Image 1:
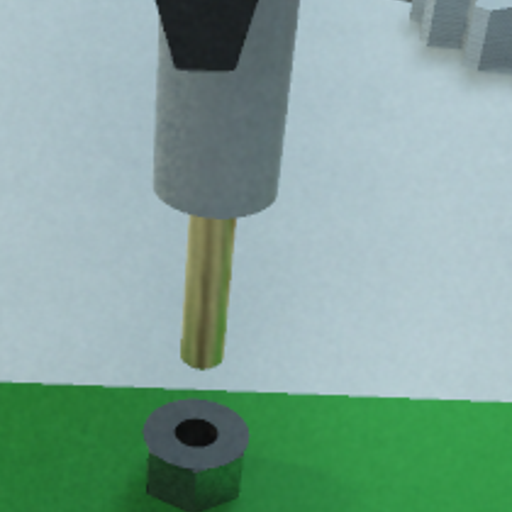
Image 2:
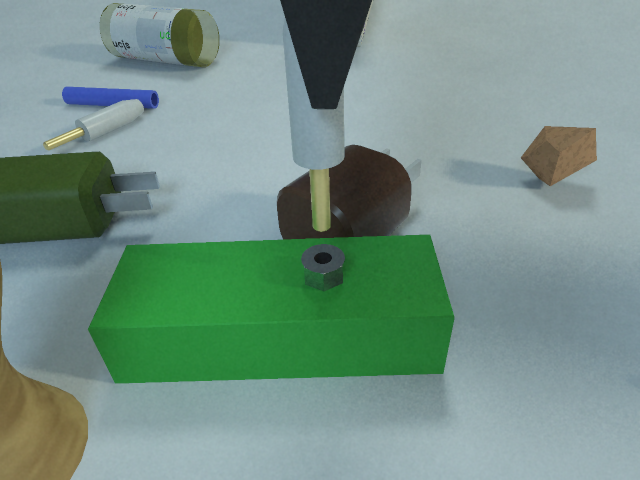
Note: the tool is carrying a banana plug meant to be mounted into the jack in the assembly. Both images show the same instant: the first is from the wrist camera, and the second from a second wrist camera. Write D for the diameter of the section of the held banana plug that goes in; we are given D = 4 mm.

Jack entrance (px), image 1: (196, 433)
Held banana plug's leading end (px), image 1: (201, 360)
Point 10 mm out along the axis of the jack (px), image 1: (202, 349)
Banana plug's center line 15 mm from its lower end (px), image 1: (212, 218)
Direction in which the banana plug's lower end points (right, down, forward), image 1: [-0.06, 0.77, 0.63]
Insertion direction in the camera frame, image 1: [-0.06, 0.77, 0.63]
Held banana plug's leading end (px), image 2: (321, 227)
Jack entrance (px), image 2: (323, 258)
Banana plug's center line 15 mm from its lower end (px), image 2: (319, 169)
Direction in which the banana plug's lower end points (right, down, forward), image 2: [0.04, 0.77, 0.63]
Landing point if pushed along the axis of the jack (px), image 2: (323, 257)
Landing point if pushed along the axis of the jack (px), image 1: (195, 433)
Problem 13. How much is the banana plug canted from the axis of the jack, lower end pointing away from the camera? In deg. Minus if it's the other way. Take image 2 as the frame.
0
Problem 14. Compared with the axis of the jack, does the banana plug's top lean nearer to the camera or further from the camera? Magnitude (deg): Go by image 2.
0°
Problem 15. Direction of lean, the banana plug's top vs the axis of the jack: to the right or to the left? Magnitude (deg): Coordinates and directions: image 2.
0°
